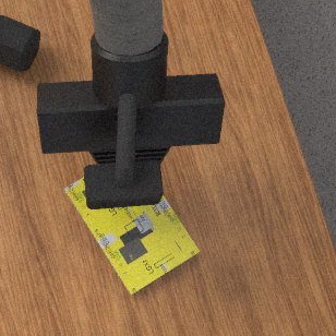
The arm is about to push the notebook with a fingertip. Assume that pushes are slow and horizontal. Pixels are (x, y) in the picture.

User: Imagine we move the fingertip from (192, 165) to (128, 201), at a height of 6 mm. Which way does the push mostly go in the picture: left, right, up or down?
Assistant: left

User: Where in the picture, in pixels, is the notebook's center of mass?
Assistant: (131, 220)

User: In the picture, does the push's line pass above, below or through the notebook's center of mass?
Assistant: Above it

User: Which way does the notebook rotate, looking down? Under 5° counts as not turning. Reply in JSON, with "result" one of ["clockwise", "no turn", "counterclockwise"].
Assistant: {"result": "counterclockwise"}
